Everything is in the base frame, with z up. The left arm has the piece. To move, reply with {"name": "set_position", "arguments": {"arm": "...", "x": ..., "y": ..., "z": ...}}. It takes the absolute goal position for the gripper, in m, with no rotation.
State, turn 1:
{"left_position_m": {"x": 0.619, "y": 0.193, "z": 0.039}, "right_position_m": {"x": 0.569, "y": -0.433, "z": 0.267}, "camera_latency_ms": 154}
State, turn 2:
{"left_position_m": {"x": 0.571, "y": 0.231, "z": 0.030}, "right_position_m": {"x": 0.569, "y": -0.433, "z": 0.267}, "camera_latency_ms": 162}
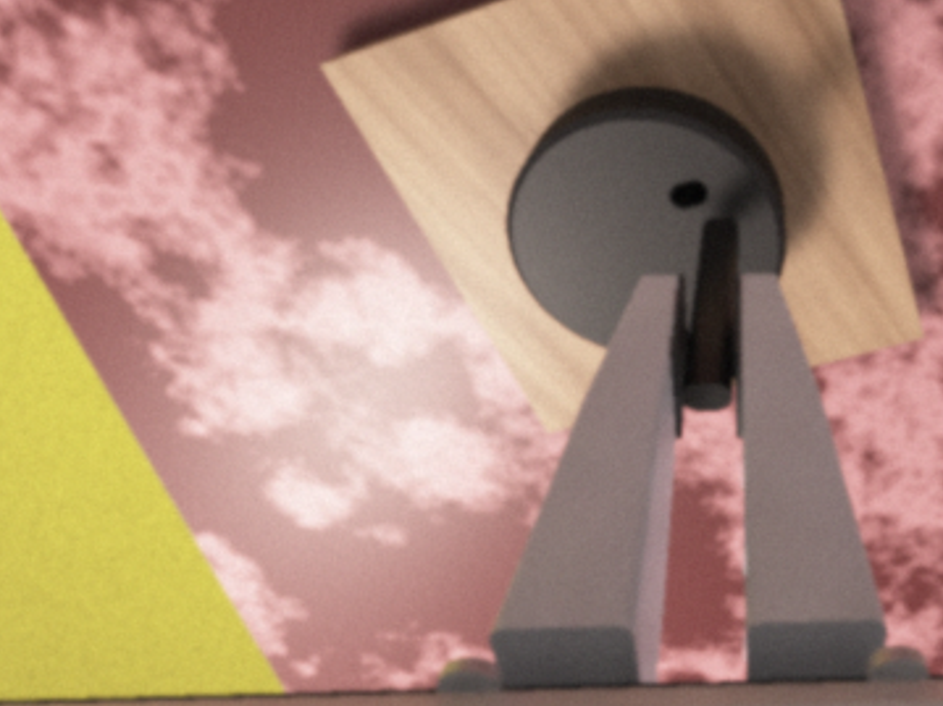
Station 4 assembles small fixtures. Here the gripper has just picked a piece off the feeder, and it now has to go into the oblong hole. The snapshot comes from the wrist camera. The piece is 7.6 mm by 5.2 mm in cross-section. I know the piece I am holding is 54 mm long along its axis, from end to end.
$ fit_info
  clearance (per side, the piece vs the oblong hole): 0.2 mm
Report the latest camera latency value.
162 ms

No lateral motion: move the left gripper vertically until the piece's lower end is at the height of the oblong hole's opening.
{"name": "set_position", "arguments": {"arm": "left", "x": 0.571, "y": 0.231, "z": 0.026}}
